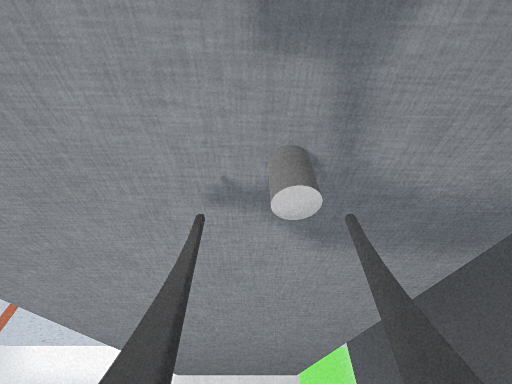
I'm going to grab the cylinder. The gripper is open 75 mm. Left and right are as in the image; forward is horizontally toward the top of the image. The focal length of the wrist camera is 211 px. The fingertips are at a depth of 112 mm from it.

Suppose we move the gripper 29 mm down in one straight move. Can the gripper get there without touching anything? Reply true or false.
true

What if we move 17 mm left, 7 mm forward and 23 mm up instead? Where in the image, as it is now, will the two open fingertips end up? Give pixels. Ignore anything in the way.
(153, 246) and (327, 246)

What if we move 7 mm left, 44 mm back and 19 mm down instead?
(209, 233) and (310, 233)

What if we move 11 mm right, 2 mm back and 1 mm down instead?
(226, 216) and (364, 216)

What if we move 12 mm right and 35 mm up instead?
(219, 283) and (401, 283)

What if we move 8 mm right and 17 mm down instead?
(223, 194) and (351, 194)

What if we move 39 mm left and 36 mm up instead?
(95, 285) and (277, 285)

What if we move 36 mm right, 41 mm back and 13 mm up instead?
(269, 273) and (389, 273)
